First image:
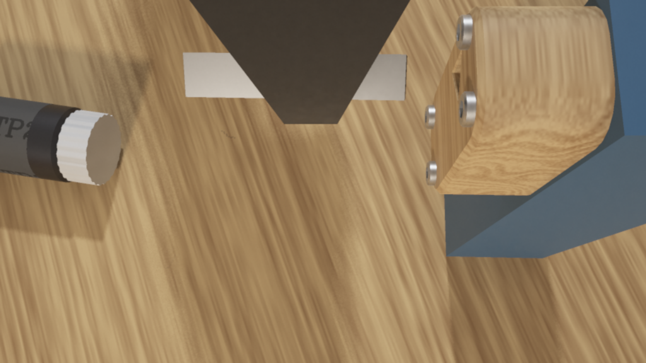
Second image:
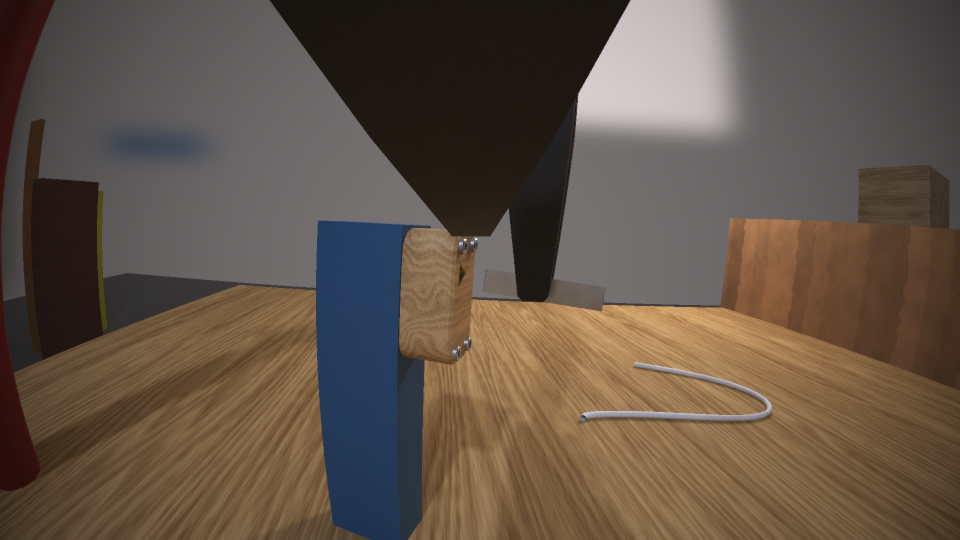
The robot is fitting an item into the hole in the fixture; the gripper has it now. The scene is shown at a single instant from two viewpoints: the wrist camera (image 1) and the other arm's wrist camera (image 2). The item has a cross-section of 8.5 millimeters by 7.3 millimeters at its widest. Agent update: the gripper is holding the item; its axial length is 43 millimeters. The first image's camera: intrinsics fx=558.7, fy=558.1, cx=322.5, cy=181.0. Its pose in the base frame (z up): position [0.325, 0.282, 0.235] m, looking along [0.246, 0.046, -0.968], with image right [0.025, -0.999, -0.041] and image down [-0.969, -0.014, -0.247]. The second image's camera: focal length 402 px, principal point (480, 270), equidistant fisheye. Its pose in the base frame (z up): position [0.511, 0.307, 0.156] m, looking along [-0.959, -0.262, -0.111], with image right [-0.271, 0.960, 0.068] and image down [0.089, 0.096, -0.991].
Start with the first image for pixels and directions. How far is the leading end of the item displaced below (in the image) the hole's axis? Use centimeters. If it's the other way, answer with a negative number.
+0.03
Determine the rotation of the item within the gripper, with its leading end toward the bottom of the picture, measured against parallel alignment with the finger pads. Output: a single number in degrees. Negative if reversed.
+3
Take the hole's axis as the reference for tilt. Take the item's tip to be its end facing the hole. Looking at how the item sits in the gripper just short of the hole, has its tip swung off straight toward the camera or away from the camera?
Its tip has swung 3° toward the camera.
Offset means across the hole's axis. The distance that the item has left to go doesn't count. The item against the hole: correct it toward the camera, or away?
toward the camera
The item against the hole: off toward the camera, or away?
away
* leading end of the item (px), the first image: (406, 76)
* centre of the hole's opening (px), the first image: (457, 75)
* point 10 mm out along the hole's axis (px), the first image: (403, 74)
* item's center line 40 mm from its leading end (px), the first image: (201, 74)
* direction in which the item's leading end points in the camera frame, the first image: [0.99, 0.03, -0.10]
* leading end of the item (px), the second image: (486, 279)
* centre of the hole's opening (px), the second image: (461, 275)
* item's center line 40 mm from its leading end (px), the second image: (596, 297)
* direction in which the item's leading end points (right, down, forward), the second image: [-0.95, -0.15, 0.28]
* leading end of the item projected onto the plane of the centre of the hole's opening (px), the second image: (461, 277)
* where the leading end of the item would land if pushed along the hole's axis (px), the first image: (456, 76)
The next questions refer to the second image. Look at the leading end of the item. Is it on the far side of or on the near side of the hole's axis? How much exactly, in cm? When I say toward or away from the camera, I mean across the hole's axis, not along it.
far side, 0.01 cm
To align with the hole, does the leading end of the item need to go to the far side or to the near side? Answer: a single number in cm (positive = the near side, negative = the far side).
+0.01
